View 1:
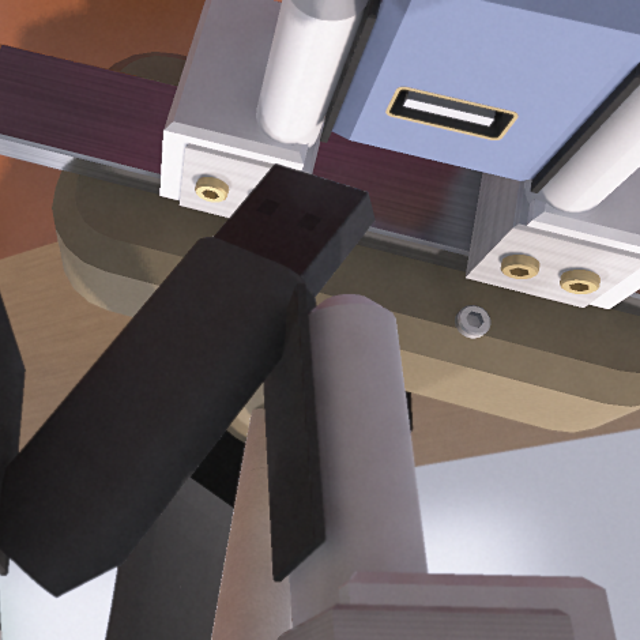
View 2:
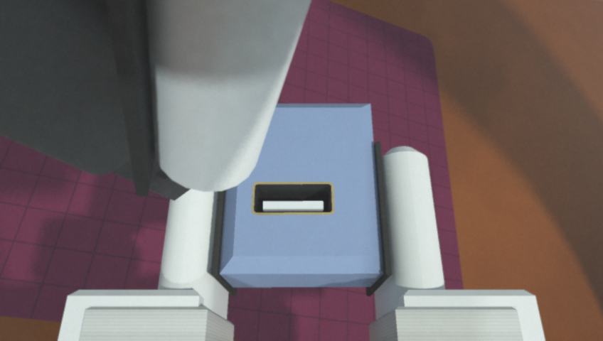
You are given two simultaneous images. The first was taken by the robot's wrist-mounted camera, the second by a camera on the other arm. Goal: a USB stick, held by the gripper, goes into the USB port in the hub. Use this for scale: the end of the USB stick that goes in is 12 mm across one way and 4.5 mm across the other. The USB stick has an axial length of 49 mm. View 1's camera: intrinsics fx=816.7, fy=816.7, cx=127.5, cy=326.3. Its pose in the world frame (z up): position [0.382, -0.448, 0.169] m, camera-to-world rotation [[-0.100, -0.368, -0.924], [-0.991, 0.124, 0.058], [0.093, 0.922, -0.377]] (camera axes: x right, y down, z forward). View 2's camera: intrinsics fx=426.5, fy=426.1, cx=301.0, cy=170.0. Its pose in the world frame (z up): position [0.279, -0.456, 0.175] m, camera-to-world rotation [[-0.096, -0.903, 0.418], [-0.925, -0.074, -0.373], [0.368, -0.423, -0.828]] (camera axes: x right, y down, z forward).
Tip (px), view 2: (205, 163)
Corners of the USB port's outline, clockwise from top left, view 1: (400, 87), (515, 114), (497, 138), (388, 113)
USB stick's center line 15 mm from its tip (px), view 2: (119, 108)
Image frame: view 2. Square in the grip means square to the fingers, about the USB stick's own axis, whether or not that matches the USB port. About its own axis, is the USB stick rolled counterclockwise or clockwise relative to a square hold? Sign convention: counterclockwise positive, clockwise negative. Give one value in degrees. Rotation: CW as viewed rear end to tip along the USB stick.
29
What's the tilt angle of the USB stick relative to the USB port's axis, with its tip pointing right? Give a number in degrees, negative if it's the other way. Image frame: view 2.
22
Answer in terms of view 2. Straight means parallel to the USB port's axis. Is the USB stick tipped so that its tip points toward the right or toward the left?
Its tip points toward the right.
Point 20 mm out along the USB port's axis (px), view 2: (289, 139)
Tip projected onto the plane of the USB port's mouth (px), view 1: (348, 89)
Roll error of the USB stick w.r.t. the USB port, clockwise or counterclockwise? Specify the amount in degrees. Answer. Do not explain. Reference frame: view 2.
28° counterclockwise
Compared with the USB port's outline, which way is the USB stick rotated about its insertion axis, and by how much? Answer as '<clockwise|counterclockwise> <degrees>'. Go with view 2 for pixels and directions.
counterclockwise 28
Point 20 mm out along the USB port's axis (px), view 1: (419, 275)
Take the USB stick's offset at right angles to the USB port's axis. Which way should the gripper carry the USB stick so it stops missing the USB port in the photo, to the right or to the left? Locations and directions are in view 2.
It should carry it to the right.
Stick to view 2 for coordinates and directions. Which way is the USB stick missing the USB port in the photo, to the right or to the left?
It's missing it to the left.
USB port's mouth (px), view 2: (293, 198)
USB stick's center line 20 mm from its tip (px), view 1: (211, 329)
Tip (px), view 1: (324, 189)
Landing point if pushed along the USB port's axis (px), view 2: (222, 197)
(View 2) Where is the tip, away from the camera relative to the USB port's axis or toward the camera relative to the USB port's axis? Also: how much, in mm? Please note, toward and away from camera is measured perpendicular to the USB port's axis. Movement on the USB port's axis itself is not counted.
3.4 mm away
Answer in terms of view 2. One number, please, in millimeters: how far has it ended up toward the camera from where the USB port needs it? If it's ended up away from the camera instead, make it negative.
-3.4 mm
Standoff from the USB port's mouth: 13.1 mm
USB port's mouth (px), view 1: (449, 113)
